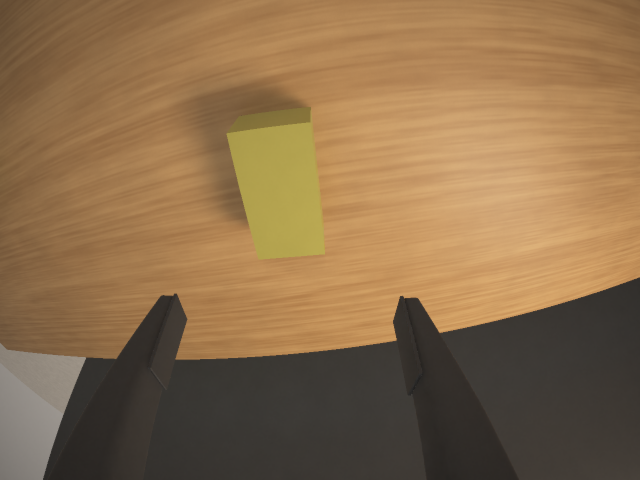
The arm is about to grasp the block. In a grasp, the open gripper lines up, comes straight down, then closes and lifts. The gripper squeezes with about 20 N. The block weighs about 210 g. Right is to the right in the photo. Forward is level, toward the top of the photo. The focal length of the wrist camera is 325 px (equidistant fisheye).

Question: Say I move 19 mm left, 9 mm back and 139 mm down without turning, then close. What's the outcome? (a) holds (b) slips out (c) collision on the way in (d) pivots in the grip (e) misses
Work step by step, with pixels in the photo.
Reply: Open fingertips: (218, 176) and (332, 174)
Their height above the table: 16 mm
Way in: clear.
The fingers overlap it by 25 mm from their tips.
Width at the pads: 55 mm
Once gripped, the pads press on it about 5° from head-on.
Weight: about 210 g
Center of mass: (282, 186), 8 mm horizontally from the middle of where it's gripped
The pads can hold that.
Answer: a

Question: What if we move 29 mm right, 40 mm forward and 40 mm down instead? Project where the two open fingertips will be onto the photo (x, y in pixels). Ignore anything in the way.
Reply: (251, 172) and (453, 177)

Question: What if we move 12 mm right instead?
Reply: (209, 307) and (423, 307)

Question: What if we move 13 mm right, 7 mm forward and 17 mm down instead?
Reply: (215, 267) and (419, 267)

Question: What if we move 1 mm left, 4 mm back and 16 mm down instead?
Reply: (191, 285) and (385, 287)
